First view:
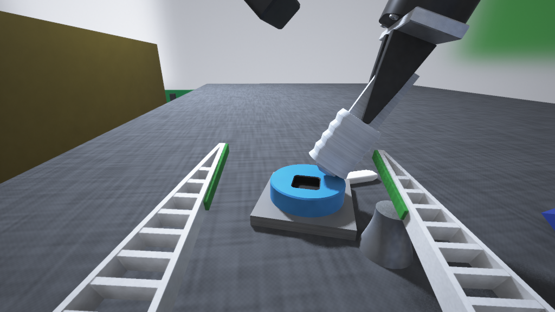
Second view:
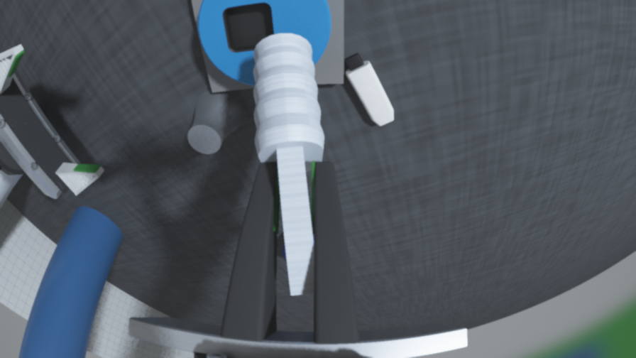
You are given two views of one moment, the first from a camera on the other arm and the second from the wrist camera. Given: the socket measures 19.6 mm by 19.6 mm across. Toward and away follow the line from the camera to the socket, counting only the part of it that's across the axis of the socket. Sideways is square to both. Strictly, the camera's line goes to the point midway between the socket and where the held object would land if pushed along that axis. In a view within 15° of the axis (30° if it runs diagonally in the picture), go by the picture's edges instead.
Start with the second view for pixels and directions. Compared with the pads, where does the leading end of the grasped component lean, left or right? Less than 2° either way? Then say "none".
Left

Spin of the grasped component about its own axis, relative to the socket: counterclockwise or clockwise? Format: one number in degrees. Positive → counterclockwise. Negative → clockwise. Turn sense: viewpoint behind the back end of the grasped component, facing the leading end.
-2

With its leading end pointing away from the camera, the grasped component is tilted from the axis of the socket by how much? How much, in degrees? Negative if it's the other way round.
-22

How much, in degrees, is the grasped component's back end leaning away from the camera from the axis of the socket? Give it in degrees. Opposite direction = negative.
+22

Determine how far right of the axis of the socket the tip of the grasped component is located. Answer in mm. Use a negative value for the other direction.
+18

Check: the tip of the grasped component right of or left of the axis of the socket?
Right

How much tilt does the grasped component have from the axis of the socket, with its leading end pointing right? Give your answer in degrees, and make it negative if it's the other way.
-23

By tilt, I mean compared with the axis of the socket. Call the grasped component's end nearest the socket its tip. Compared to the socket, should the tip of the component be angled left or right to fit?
Right.

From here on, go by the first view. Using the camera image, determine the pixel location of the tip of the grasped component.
(323, 171)

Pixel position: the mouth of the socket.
(306, 182)

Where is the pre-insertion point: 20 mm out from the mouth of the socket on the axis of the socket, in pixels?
(307, 157)

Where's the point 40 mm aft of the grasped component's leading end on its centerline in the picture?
(354, 129)

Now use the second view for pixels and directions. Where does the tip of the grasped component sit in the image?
(283, 52)

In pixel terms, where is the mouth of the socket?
(248, 28)

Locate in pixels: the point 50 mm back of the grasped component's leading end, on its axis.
(292, 165)

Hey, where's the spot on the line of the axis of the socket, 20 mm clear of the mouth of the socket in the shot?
(236, 40)

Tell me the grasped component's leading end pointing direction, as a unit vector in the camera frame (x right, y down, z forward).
[-0.12, -0.96, 0.26]

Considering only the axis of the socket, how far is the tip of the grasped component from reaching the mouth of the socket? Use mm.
4 mm

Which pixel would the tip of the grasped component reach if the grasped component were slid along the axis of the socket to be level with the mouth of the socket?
(284, 50)

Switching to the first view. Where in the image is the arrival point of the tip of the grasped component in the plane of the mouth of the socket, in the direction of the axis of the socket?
(322, 175)
